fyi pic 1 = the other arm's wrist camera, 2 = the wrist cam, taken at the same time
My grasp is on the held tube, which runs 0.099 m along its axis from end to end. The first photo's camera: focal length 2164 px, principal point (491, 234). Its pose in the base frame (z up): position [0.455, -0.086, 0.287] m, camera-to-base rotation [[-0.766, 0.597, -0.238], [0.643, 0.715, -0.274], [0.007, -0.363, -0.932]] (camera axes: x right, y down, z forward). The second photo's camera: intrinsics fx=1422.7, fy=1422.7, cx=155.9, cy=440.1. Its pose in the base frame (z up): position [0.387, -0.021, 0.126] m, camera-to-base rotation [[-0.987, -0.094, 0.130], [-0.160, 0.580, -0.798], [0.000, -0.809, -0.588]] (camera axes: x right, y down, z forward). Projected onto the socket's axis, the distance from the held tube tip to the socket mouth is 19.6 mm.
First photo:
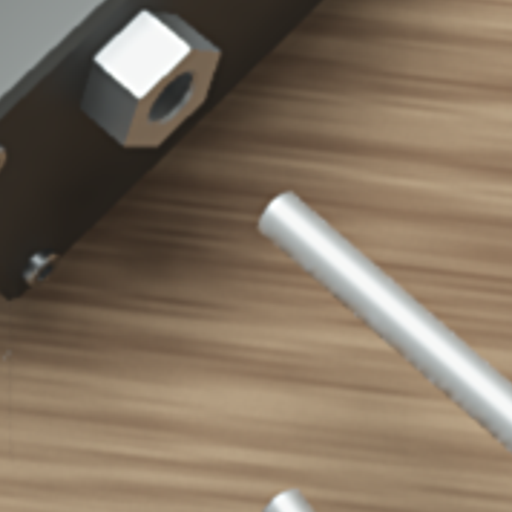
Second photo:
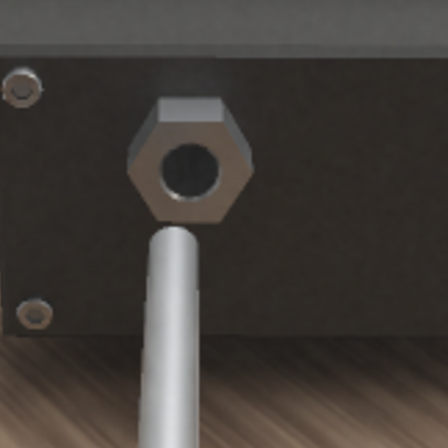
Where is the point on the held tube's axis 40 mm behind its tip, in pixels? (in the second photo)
(168, 435)

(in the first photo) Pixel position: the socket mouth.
(172, 98)

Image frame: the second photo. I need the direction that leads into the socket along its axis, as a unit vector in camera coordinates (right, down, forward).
[0.01, -0.59, 0.81]

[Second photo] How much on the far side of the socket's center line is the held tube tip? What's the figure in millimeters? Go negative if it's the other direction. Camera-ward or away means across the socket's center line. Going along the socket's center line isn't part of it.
1

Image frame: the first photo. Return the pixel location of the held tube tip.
(275, 211)

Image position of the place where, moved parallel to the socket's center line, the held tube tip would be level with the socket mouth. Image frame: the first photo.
(161, 114)

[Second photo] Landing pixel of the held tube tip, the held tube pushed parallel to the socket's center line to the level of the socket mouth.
(173, 180)

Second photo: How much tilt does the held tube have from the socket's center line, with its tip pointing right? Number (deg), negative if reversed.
1

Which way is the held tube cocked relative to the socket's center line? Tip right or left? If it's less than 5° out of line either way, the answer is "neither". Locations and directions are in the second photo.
neither

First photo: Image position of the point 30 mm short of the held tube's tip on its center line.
(455, 369)

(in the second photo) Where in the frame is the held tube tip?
(173, 249)

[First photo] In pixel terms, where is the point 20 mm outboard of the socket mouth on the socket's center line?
(289, 197)

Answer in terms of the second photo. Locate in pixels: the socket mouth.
(190, 172)

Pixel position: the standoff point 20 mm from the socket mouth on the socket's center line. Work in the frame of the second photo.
(191, 242)

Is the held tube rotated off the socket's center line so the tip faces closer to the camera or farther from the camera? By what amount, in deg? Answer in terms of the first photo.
0°

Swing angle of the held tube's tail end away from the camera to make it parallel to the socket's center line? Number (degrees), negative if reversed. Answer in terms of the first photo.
0
